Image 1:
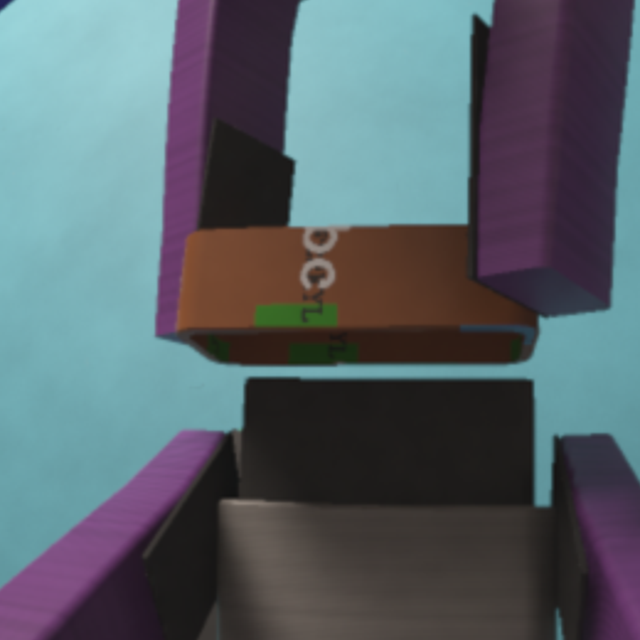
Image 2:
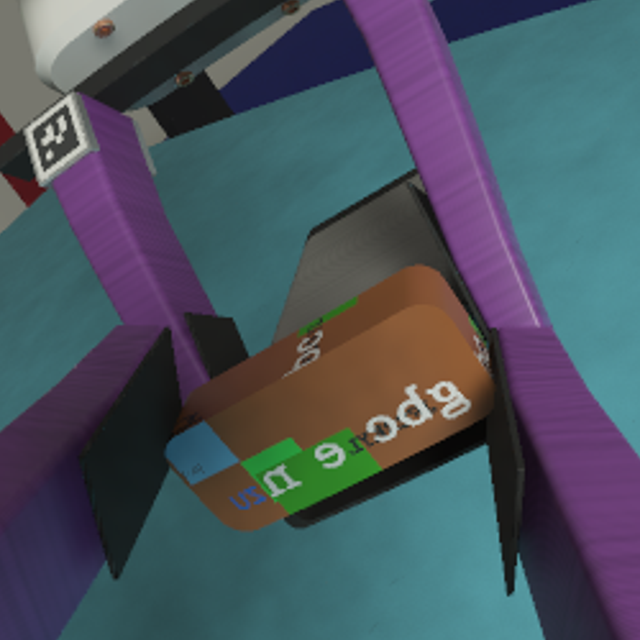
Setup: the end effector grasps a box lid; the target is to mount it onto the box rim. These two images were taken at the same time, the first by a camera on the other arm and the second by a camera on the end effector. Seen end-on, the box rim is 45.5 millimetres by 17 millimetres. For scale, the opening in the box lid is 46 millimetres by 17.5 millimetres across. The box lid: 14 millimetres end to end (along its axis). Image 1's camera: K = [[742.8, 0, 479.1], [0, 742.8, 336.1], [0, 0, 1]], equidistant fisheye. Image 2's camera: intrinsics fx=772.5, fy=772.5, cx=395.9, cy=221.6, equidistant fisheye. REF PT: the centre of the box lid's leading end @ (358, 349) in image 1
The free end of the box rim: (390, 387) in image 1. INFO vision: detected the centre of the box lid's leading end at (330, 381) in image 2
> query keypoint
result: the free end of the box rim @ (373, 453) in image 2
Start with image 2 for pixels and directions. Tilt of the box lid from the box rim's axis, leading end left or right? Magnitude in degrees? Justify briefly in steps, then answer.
Leading end at (330, 381)
10 mm back along its center line: (326, 415)
If it were straight, that would be at (325, 414)
The difference has a component of 1.5 px right
At about 6.63 px/mm, that's 1.5 / 6.63 = 0.2 mm
Its back end leans asin(0.2 / 10) = 1° that way, so its leading end points left
So: Left, 1°

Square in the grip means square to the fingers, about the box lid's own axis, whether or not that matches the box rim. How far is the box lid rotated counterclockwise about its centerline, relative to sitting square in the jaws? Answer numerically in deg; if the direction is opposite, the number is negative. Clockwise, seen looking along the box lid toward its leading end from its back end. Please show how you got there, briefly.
Across its leading end, its midline runs from (213, 444) to (463, 307)
Square in the fingers, that would run from (182, 380) to (484, 377)
So it's rolled about 31° counterclockwise
So: +31

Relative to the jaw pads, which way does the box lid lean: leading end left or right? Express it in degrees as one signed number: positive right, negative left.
-2

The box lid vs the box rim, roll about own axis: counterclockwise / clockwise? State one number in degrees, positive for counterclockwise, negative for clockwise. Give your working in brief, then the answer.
Across its leading end, its midline runs from (213, 444) to (463, 307)
Matched to the box rim, that would run from (211, 443) to (464, 308)
So it's rolled about 1° counterclockwise
So: +1

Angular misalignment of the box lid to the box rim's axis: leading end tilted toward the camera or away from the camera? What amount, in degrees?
Toward, 1°

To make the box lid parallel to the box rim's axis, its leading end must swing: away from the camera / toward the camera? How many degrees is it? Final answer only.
Away, 1°

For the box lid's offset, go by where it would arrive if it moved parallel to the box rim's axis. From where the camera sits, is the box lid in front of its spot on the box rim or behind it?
in front

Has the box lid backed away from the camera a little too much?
No

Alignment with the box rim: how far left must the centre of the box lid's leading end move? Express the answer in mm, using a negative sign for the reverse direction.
-8.5

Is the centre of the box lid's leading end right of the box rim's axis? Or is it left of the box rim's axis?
Left
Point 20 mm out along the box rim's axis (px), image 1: (394, 270)
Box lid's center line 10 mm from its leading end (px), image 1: (360, 282)
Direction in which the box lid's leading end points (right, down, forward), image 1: [0.01, 0.96, -0.27]
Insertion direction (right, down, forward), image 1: [0.00, 0.97, -0.25]
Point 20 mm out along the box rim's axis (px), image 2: (369, 528)
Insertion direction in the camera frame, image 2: [0.01, -0.32, 0.95]
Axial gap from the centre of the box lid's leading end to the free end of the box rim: 2.4 mm
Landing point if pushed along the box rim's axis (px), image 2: (332, 374)
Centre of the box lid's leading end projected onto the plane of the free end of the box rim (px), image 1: (357, 365)

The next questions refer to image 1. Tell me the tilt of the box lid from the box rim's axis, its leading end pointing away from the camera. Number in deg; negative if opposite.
-1

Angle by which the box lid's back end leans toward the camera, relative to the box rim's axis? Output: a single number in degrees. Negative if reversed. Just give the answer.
-1
